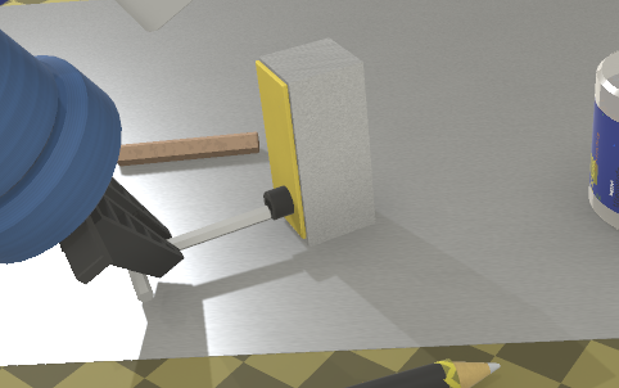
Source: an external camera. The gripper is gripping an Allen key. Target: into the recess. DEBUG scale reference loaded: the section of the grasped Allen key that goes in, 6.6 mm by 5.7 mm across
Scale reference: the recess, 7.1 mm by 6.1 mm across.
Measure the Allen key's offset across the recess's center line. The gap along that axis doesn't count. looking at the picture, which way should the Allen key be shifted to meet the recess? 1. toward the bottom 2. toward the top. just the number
2

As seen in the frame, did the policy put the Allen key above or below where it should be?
Below

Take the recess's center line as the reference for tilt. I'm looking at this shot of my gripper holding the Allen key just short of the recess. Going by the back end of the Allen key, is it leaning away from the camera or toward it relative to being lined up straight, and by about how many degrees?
Away from the camera, 5.0°
